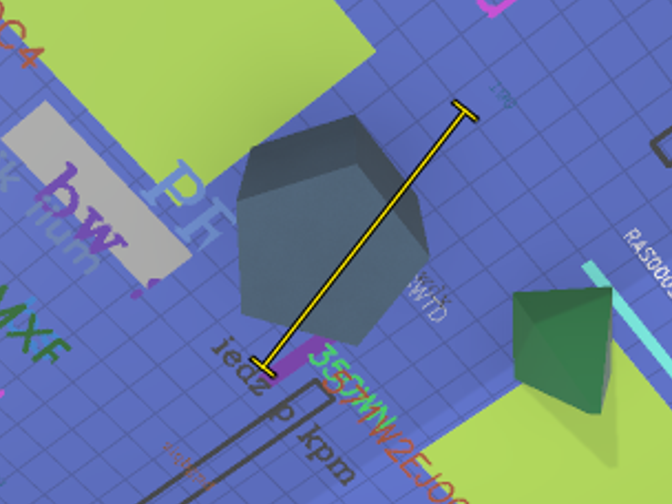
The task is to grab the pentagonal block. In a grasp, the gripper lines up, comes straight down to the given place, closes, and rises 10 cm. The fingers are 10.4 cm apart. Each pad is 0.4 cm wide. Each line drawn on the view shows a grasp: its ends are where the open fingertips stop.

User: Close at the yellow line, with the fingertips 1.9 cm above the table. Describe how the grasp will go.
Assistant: It's held firmly, and lifts cleanly.
